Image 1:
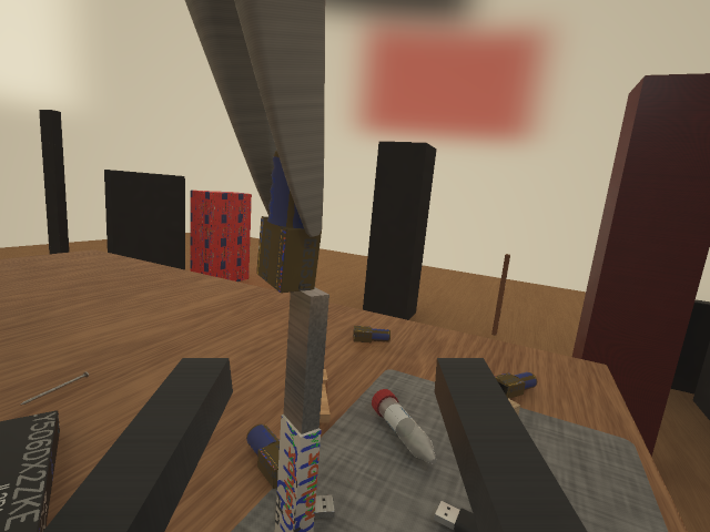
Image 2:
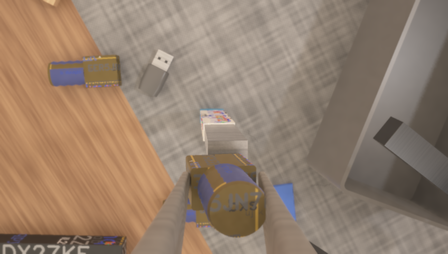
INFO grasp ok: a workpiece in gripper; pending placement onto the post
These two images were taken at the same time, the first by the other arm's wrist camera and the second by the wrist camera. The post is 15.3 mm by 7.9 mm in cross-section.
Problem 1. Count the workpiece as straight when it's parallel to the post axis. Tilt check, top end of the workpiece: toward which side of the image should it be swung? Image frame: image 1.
Left
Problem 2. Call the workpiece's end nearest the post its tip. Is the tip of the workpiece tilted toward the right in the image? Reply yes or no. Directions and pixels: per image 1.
no
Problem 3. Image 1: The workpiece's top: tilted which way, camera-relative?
Toward the camera.
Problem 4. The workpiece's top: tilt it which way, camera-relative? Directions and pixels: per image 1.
Away from the camera.
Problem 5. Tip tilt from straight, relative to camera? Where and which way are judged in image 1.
5° away from the camera.
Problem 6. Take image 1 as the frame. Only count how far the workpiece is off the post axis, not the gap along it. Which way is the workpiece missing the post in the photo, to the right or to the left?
It's missing it to the left.
